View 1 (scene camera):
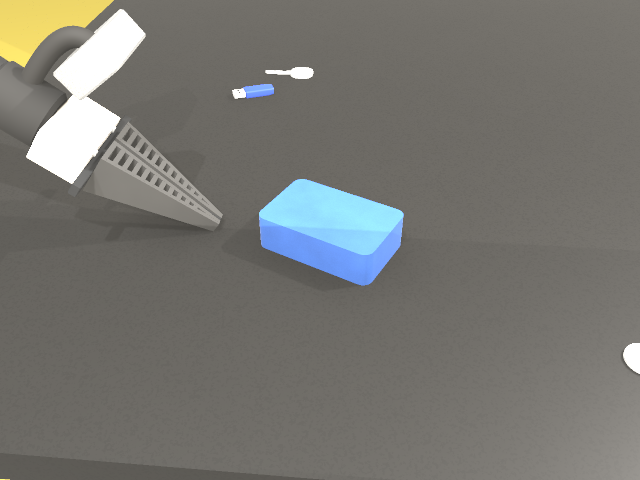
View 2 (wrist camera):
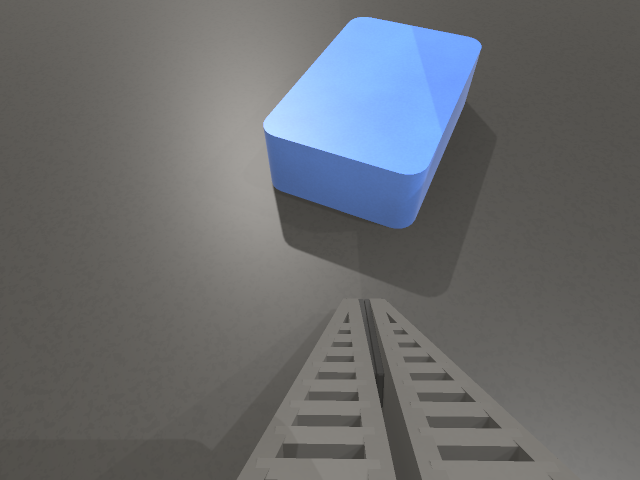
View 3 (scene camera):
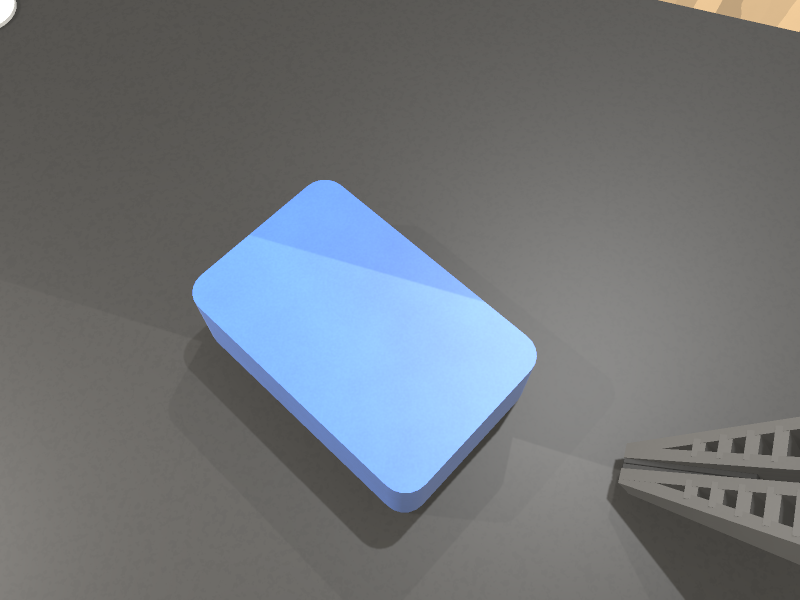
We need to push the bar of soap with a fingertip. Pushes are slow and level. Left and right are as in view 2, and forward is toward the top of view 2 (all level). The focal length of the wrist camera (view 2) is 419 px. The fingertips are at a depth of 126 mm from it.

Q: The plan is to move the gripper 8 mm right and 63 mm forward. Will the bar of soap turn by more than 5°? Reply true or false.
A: false

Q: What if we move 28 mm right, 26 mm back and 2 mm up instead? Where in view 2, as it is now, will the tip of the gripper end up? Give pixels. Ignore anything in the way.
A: [476, 397]

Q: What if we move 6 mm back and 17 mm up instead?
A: [369, 300]
